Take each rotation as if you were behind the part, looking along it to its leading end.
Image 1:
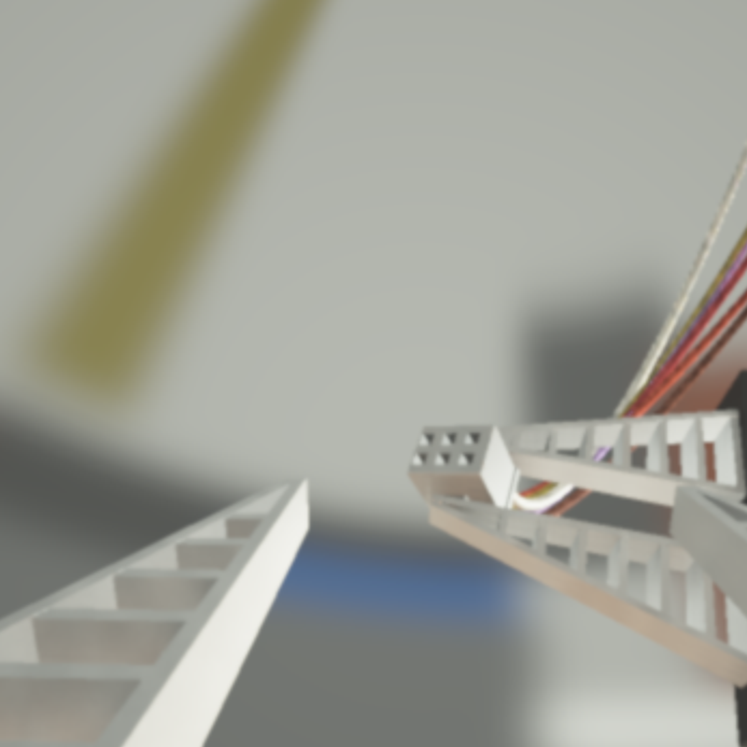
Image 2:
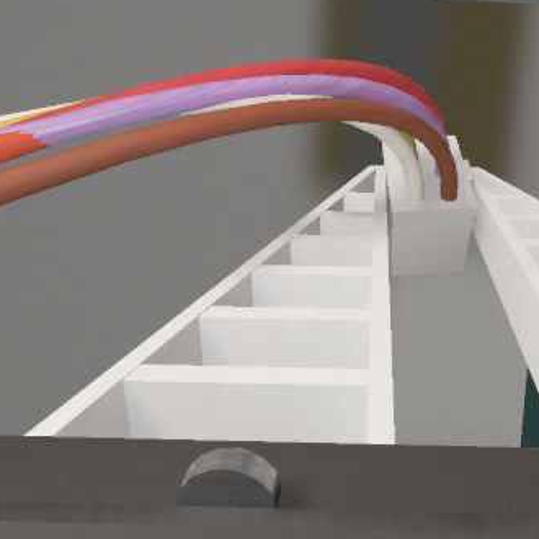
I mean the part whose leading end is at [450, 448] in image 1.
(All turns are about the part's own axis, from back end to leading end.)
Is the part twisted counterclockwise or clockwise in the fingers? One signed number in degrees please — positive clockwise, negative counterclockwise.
-5
